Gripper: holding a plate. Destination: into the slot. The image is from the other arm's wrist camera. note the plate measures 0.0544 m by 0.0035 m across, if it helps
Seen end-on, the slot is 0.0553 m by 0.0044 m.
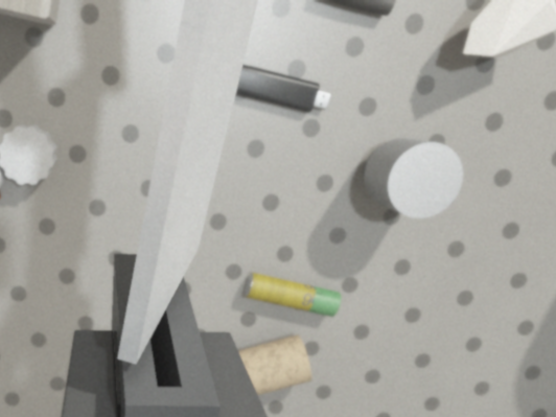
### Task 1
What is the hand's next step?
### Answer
Swing the plate's back end 7° left and 3° away from the camera, pivoting on its tip. Twist it 19° counterclockwise, as seen from its back end. Move the plate 1.1 mm left and 2.7 mm towards the camera. Then push it straight in.

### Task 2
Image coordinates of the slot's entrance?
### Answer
[156, 315]

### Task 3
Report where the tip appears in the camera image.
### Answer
[163, 296]

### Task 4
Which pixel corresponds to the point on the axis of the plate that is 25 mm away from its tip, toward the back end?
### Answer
[188, 181]

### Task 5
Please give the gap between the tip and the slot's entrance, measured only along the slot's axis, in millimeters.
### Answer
3.1

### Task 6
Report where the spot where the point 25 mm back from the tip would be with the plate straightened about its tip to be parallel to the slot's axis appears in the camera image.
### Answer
[172, 177]

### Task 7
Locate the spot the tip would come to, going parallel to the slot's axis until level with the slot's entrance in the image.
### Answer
[162, 309]
